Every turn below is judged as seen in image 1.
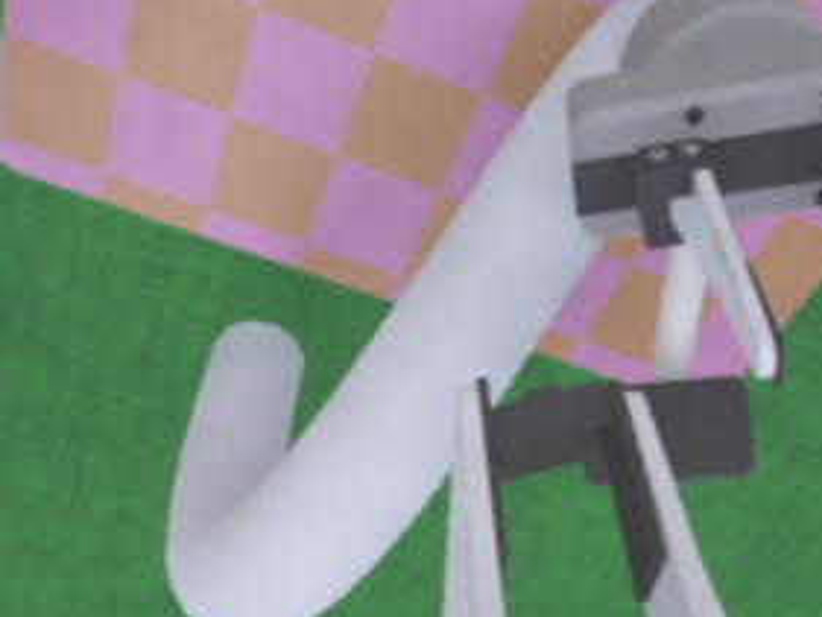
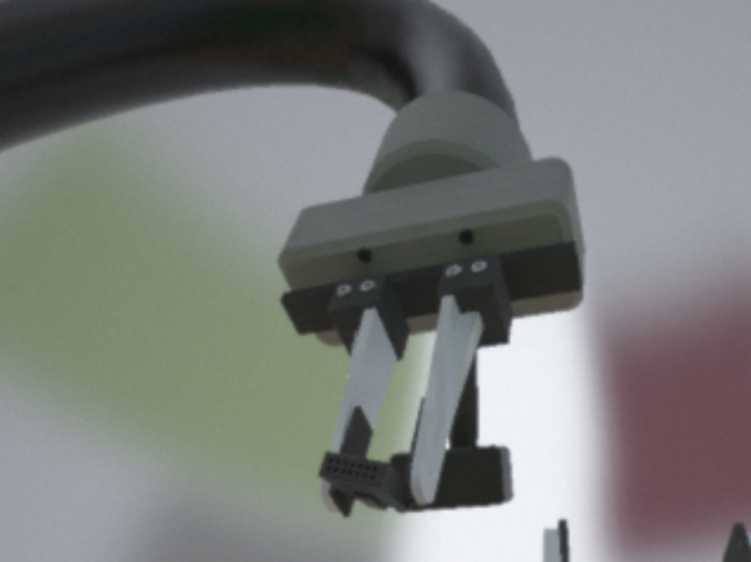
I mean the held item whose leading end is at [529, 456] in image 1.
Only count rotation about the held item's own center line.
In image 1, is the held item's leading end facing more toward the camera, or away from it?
away
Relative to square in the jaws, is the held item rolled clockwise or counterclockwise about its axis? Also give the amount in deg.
counterclockwise, 17 degrees
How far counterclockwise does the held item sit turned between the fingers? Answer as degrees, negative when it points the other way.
17
